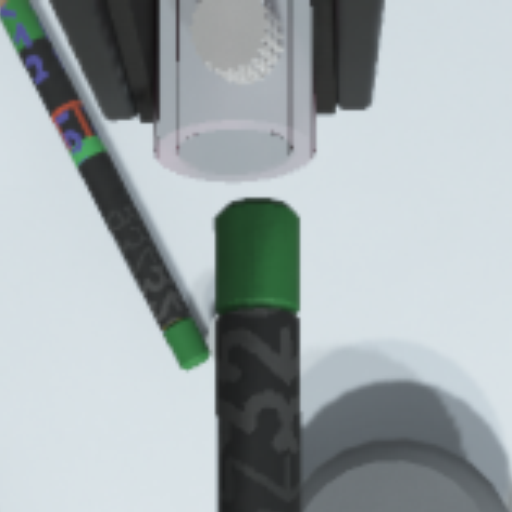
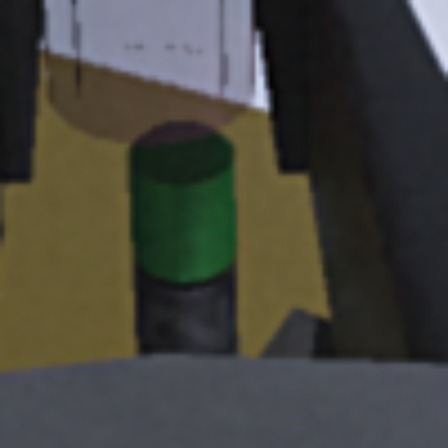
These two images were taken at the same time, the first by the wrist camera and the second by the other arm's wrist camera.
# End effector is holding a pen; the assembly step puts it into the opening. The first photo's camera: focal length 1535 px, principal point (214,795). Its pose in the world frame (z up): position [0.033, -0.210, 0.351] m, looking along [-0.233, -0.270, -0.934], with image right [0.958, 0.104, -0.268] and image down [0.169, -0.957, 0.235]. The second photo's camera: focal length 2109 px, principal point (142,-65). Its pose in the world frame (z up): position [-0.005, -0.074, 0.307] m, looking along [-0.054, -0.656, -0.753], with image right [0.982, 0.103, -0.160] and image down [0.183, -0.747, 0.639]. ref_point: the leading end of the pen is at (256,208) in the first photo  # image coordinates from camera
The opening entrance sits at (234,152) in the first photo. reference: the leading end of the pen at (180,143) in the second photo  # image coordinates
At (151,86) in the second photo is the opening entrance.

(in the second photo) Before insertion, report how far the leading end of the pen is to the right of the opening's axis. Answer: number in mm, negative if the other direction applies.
+2.1
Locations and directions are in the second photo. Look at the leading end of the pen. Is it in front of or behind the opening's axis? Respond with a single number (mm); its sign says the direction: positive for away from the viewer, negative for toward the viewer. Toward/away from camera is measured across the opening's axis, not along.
+0.2
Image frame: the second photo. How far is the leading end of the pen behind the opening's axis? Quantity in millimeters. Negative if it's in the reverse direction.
+0.2
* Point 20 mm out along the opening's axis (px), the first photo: (236,354)
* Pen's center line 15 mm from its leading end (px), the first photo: (257,359)
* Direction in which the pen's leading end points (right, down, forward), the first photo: [-0.01, -1.00, -0.04]
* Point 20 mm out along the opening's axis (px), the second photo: (159,293)
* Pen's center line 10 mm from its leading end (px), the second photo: (184,246)
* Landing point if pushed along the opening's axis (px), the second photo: (179,83)
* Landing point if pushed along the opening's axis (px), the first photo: (256,152)
